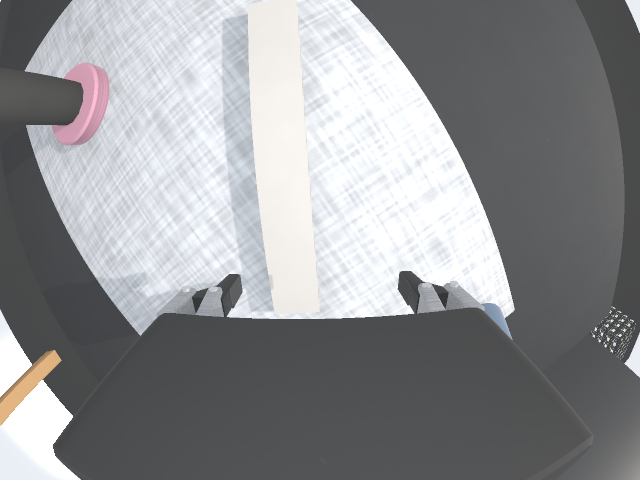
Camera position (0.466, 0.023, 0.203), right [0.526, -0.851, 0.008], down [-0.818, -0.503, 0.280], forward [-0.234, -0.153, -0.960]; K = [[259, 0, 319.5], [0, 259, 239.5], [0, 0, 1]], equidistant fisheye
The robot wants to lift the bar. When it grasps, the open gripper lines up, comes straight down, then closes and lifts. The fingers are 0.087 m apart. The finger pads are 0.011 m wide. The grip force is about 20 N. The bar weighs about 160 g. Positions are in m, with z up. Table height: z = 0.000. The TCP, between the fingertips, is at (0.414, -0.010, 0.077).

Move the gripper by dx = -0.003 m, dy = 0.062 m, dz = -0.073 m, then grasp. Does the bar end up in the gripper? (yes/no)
no
